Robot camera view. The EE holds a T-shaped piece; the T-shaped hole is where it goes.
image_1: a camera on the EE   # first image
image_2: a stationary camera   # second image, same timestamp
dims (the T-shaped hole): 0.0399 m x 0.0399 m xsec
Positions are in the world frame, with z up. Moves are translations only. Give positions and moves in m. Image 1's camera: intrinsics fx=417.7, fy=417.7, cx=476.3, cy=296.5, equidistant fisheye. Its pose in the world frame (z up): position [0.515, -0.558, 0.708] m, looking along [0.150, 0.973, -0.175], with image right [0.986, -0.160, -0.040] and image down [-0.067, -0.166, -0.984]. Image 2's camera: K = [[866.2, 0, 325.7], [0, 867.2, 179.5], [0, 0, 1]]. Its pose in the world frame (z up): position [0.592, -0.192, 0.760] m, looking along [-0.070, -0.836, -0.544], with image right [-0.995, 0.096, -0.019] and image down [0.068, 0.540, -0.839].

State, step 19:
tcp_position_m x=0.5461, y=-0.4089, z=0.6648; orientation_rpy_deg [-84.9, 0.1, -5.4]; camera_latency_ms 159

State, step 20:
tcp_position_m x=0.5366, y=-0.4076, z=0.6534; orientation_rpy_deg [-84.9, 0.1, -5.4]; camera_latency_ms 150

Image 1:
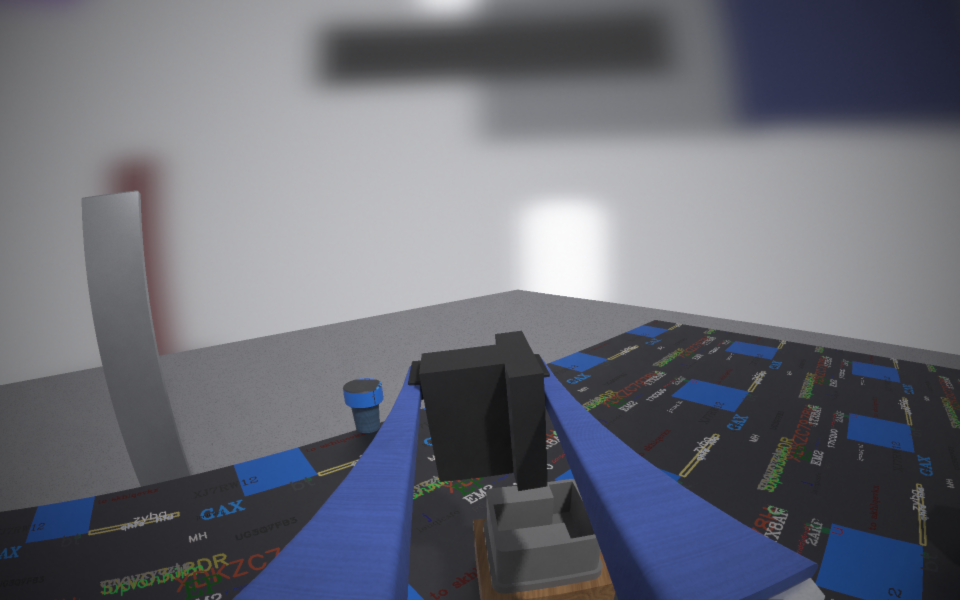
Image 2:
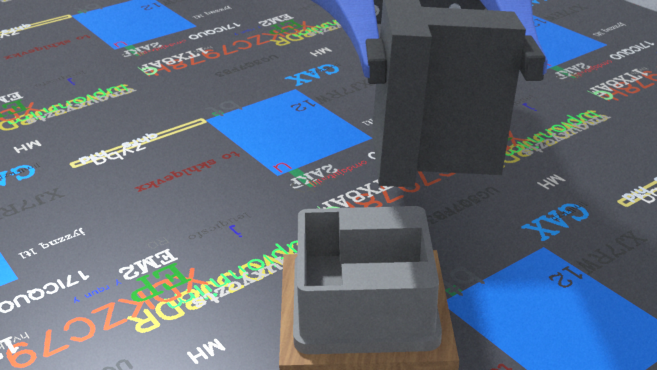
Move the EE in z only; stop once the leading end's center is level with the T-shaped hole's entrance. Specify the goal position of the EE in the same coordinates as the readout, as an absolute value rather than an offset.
x=0.5366, y=-0.4076, z=0.6222
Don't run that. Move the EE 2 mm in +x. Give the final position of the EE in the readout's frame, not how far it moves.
x=0.5386, y=-0.4076, z=0.6534
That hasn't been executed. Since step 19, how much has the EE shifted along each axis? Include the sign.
x=-0.0095, y=0.0013, z=-0.0114
